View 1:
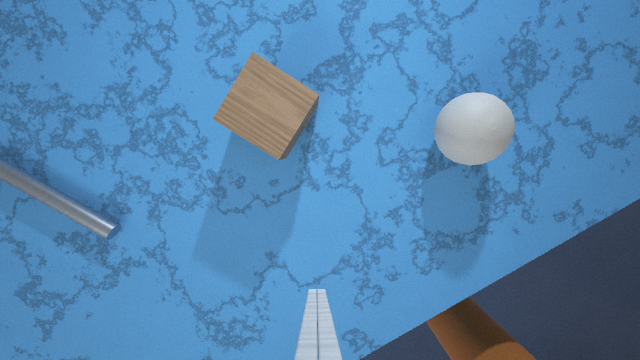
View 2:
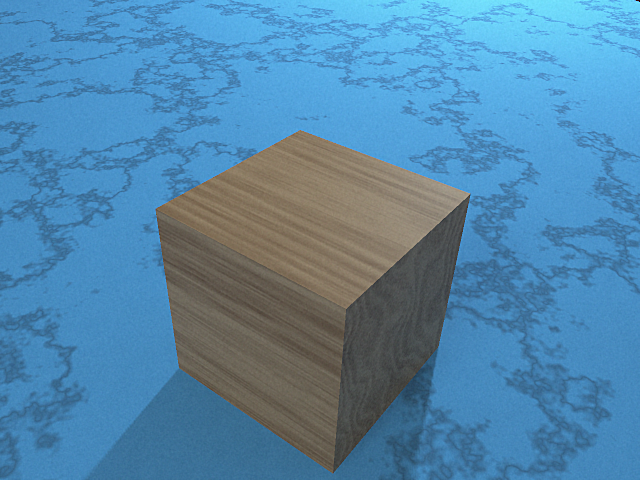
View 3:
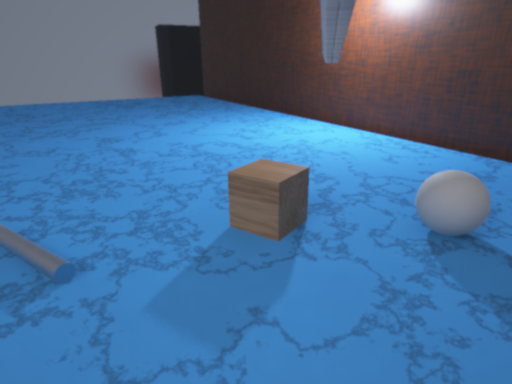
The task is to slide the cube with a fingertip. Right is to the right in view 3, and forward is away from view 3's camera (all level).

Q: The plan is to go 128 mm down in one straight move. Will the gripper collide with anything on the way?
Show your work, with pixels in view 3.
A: Path of the gripper's tip: (330, 59) to (319, 241)
Height above the table: 165 mm to 36 mm
Nothing is in the way.
Answer: No
